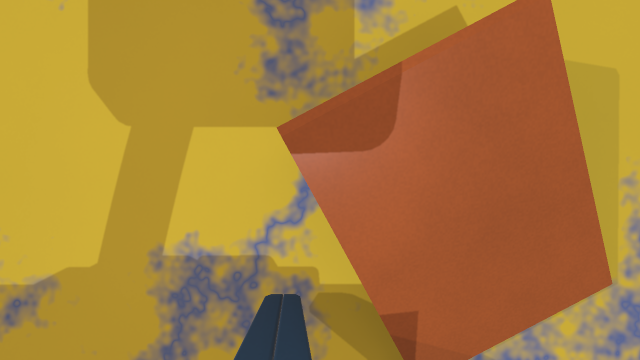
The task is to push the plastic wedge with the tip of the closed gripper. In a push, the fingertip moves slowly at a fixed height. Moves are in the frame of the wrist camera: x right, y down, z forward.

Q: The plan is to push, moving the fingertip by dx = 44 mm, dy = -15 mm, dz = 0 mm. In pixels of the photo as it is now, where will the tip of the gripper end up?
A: (459, 241)

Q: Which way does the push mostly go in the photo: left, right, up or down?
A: right

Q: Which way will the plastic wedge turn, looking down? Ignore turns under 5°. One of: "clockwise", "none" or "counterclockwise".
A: counterclockwise

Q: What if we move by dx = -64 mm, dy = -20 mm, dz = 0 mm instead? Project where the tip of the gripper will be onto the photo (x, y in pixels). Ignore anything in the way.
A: (27, 220)

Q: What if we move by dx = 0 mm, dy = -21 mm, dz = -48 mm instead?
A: (238, 264)
